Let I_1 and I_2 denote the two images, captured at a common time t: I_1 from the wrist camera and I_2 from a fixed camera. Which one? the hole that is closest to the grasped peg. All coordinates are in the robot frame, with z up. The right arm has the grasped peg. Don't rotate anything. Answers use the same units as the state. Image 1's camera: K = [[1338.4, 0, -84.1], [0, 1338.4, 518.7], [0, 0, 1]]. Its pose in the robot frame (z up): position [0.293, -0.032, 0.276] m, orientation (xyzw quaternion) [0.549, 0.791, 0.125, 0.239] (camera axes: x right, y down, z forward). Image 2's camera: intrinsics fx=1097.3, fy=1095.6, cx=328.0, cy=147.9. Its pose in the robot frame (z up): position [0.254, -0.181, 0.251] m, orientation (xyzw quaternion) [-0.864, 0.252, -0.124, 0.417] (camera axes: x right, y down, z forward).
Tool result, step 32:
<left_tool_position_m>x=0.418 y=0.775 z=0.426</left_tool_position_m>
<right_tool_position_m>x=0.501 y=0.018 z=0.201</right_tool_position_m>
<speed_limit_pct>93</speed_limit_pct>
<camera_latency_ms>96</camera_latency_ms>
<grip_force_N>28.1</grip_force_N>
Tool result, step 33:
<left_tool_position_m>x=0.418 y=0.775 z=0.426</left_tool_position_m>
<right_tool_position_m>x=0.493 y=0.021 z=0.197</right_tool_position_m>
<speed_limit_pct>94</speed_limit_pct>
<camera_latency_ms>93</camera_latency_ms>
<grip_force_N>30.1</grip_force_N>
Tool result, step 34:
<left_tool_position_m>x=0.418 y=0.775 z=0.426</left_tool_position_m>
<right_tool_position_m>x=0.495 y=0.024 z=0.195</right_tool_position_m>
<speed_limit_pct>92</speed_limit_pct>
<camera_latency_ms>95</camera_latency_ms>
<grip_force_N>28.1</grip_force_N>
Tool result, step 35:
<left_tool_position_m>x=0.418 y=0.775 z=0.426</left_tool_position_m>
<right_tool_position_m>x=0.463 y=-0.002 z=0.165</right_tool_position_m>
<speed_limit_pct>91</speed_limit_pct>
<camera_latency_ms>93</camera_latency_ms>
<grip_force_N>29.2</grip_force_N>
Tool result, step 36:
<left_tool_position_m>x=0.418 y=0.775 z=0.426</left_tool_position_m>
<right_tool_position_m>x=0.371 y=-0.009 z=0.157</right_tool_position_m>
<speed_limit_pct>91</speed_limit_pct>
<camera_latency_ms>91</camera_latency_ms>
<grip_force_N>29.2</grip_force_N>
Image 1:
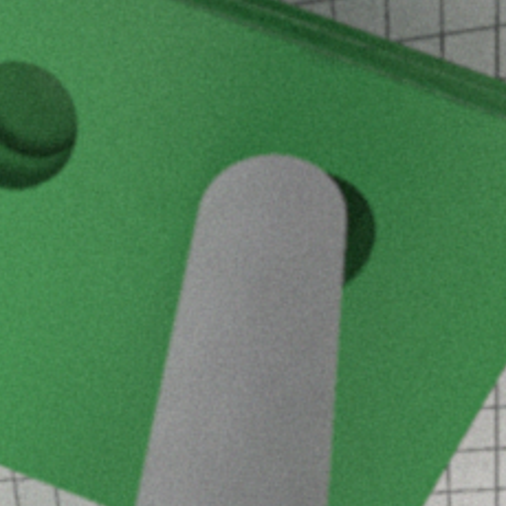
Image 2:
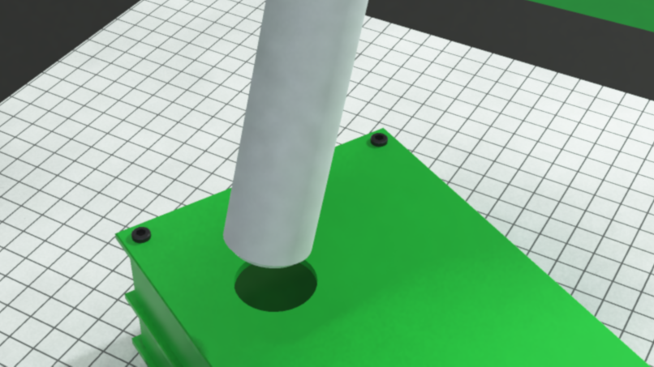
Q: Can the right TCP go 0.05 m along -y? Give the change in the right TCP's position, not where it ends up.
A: x=0.000 y=-0.050 z=0.000
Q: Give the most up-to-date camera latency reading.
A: 91 ms
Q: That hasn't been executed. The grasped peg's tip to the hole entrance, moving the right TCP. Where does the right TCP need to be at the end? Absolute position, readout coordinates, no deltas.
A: x=0.378 y=0.000 z=0.134
